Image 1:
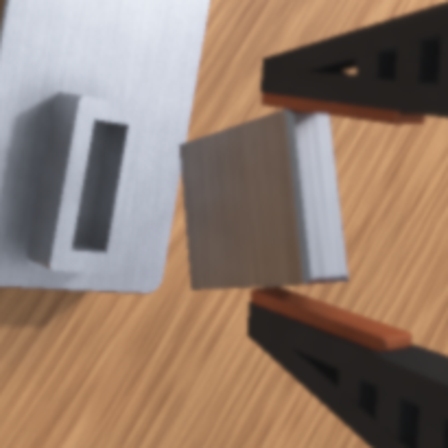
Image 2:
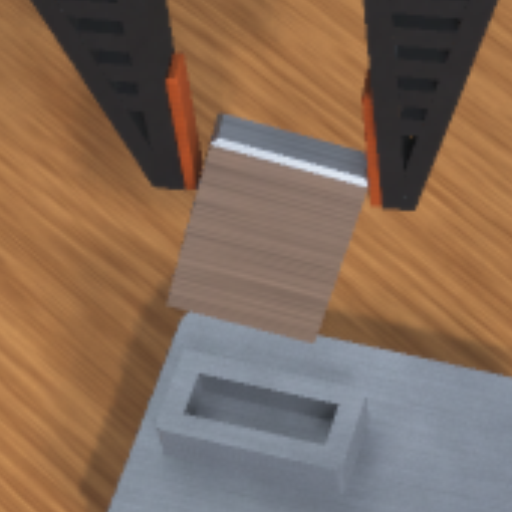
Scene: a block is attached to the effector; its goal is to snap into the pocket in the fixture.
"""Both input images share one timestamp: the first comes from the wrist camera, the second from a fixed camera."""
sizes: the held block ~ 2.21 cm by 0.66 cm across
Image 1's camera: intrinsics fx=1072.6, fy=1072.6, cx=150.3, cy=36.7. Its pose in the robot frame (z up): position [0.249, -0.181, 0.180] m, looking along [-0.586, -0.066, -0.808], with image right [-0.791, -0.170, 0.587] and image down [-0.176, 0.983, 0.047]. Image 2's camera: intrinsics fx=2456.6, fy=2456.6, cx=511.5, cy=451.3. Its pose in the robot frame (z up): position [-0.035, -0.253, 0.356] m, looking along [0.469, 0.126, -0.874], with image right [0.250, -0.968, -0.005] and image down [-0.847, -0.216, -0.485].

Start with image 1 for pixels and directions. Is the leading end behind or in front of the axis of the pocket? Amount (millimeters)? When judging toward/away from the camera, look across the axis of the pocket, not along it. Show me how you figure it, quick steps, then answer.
Image 1: leading end at (201, 215), pocket at (100, 186)
Image 2: leading end at (243, 312), pocket at (261, 408)
Let g be the gap along the axis, d the offset away from image 1's camera, and s the offset downward in image 1
s ≈ 0.0 mm
In image 1 it looks 16.3 mm out along the axis: 0.57 g + 0.82 d = 16.3
In image 2 it looks 14.4 mm out along the axis: 0.51 g - 0.71 d + 0.49 s = 14.4
Solving: g = 28.4 mm, d = 0.1 mm
Final answer: 0.1 mm behind
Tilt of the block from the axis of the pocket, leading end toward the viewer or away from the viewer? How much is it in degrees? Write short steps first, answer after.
Leading end at (201, 215)
30 mm back along its center line: (302, 197)
If it were straight, that would be at (344, 257)
The difference has a component of 45.2 px toward the viewer
At about 5.35 px/mm, that's 45.2 / 5.35 = 8.4 mm
Its tail end leans asin(8.4 / 30) = 16° that way, so its leading end points away from the viewer
Final answer: 16 degrees away
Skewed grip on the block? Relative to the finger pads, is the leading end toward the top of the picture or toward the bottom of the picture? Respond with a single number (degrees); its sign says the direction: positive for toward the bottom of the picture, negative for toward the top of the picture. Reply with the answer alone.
+15
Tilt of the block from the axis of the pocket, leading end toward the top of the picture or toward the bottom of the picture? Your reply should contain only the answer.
down
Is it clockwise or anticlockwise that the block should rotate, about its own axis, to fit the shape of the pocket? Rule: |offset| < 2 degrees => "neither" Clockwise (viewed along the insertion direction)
clockwise
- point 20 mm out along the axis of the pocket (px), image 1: (168, 206)
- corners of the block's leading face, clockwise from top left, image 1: (181, 150), (210, 149), (222, 282), (192, 285)
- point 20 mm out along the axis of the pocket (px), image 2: (248, 341)
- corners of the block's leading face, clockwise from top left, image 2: (177, 281), (313, 317), (308, 342), (171, 306)
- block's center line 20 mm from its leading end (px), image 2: (272, 218)
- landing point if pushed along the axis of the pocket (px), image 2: (261, 409)
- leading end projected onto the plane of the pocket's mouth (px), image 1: (100, 186)
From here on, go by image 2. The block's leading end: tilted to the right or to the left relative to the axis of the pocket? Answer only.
left
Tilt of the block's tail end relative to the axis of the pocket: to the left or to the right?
right
